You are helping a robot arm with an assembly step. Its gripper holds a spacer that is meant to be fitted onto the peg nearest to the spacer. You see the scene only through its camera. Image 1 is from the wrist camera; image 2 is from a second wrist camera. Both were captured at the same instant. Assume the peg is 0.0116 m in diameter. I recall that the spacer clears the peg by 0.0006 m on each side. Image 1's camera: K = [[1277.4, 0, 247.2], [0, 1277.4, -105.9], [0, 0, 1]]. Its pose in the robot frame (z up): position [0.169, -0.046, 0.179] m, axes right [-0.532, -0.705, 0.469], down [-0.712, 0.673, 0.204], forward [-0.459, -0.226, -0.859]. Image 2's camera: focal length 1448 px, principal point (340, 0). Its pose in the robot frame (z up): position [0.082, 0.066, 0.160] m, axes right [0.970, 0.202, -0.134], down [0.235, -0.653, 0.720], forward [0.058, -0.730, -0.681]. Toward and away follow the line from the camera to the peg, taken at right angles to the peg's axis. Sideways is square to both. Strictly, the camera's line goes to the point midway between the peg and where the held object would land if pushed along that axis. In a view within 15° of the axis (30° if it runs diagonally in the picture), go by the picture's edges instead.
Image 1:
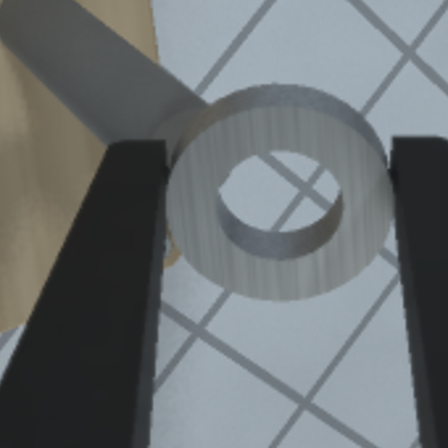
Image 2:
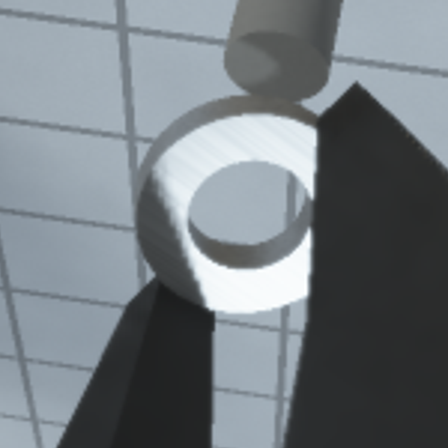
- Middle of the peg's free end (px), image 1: (191, 157)
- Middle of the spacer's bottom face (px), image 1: (279, 179)
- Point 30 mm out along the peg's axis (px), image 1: (333, 282)
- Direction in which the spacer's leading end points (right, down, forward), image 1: [0.01, -0.35, 0.94]
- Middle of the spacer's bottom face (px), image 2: (245, 192)
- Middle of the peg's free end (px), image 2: (276, 67)
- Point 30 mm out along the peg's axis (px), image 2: (223, 309)
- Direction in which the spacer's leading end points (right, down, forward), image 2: [-0.16, -0.38, 0.91]
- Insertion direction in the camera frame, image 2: [0.13, -0.72, 0.68]
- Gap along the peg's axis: 13.7 mm
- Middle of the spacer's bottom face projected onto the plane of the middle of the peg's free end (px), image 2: (267, 91)
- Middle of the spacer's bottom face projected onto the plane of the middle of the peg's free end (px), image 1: (219, 131)
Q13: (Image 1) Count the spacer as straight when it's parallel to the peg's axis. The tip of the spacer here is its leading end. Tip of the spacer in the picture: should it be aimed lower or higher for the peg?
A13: lower
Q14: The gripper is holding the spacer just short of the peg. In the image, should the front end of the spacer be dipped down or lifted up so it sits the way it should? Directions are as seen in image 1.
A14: down
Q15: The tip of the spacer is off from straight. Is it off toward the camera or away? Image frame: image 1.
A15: away
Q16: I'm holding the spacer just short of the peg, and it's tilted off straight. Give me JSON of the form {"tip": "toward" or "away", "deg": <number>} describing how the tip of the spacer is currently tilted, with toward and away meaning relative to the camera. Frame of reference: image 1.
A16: {"tip": "away", "deg": 15.7}
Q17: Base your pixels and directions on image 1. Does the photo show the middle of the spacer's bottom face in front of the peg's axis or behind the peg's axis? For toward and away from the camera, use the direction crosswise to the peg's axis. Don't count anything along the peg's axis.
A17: Behind
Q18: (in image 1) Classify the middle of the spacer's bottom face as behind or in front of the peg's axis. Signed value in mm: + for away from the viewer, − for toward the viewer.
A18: 0.7
